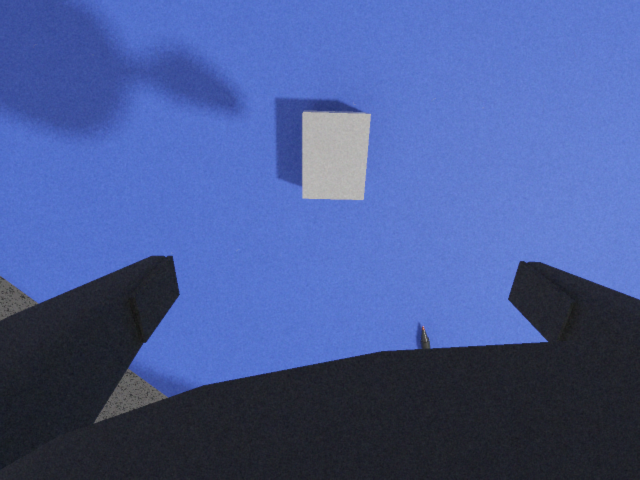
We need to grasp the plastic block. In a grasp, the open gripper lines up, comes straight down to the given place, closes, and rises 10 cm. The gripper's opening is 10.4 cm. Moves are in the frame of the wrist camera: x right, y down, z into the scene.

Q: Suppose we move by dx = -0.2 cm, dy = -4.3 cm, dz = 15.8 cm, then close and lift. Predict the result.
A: A finger catches its edge, and pushes it aside.

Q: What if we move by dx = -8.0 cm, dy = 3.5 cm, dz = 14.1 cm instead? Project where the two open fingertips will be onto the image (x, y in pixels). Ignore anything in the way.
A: (154, 301) and (293, 303)

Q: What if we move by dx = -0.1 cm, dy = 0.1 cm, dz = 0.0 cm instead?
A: (174, 277) and (510, 282)
